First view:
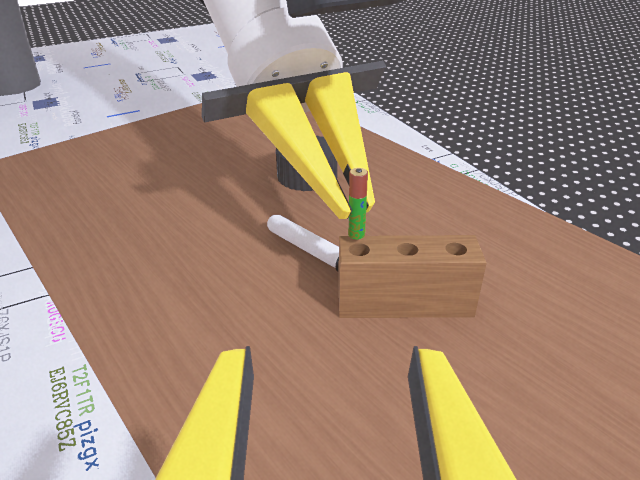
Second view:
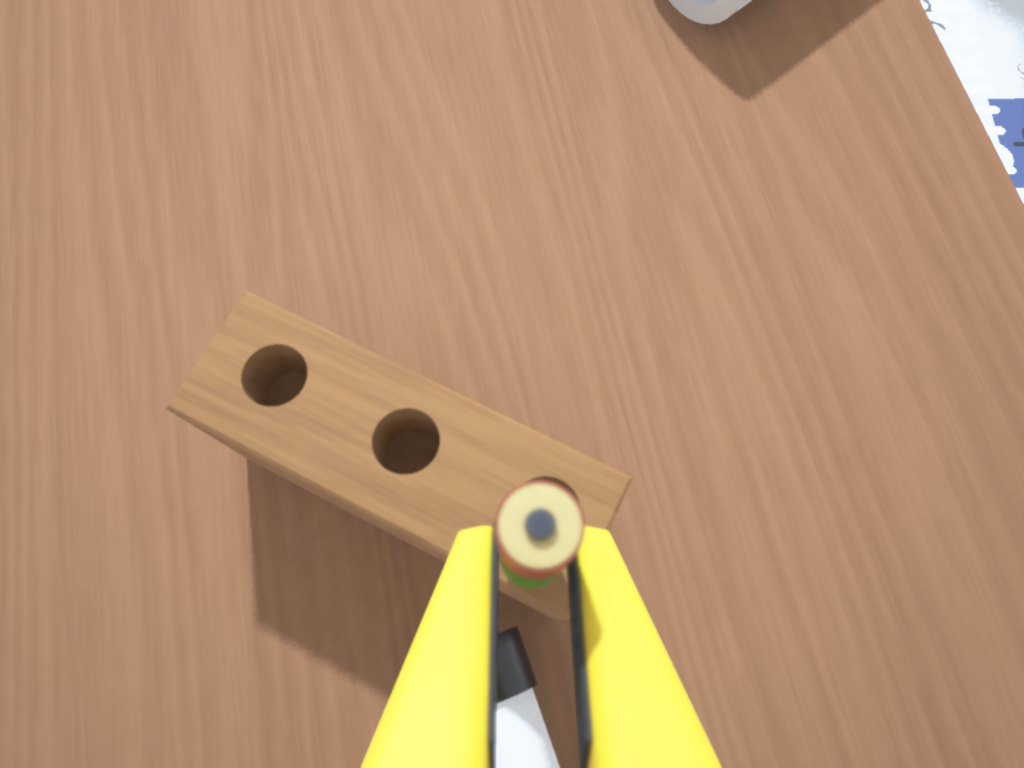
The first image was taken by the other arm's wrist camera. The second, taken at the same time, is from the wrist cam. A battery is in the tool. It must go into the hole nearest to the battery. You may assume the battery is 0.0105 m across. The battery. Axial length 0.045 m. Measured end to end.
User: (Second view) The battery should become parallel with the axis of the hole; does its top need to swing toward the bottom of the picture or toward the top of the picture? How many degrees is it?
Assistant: 0°
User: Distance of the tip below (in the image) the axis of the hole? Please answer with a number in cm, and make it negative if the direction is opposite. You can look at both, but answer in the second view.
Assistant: 0.87
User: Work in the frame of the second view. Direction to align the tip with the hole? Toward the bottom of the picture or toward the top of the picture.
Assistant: Up
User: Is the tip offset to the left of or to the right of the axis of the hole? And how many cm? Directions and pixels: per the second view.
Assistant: Left, 0.30 cm
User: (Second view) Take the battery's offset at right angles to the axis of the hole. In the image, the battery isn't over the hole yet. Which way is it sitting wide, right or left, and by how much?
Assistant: Left, 3.0 mm
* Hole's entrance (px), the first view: (359,249)
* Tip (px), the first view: (356,234)
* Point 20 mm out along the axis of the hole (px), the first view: (360,222)
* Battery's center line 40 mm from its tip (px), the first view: (358,177)
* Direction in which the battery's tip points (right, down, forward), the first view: [0.02, 0.81, 0.59]
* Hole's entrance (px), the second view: (545,511)
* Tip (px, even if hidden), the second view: (530,557)
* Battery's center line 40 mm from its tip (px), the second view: (538,529)
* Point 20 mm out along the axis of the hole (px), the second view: (551,492)
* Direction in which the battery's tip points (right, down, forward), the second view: [0.00, 0.32, 0.95]
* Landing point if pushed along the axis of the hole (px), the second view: (529,559)
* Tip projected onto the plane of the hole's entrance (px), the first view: (356,240)
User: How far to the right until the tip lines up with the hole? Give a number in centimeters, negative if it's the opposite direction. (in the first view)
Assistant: 0.20
